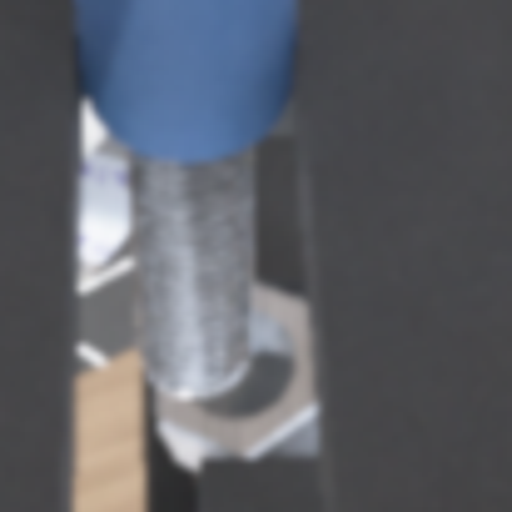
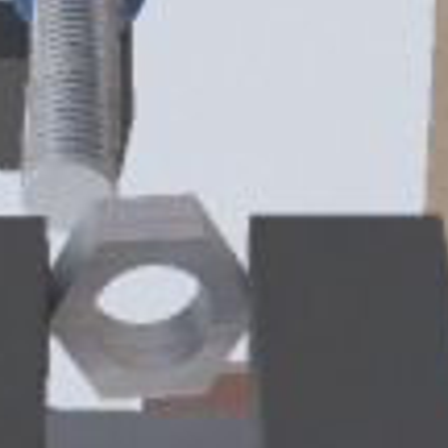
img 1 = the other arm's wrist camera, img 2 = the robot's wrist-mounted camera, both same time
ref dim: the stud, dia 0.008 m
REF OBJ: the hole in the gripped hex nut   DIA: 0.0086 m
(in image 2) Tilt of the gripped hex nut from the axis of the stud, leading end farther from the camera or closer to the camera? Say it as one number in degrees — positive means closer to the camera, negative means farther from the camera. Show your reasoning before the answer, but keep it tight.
If it were straight, the gripped hex nut would be seen about 43° from end-on
It's seen about 30° from end-on
Its rear end leans 43 - 30 = 13° closer to the camera, so its leading end points farther from the camera
=> -13
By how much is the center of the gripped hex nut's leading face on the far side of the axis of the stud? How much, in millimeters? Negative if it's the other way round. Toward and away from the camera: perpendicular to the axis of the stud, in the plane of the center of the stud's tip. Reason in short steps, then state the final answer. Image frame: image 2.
Image 2: leading end at (144,272), stud at (68,198)
Image 1: leading end at (239,364), stud at (194,348)
Let g be the gap along the axis, d the offset away from image 2's camera, and s the offset to the right in image 2
s ≈ 5.9 mm
In image 2 it looks 5.1 mm out along the axis: 0.65 g + 0.76 d - 0.02 s = 5.1
In image 1 it looks 3.3 mm across the axis (right is positive): -1.0 d - 0.04 s = 3.3
Solving: g = 12.2 mm, d = -3.5 mm
=> -3.5
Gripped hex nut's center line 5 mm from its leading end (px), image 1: (254,393)
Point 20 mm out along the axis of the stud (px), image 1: (198,494)
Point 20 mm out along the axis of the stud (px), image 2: (59,382)
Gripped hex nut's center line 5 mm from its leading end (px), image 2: (150,306)
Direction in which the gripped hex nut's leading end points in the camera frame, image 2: [-0.10, -0.40, 0.91]
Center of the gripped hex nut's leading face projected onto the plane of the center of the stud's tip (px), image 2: (144,166)
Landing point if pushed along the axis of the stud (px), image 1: (239,271)
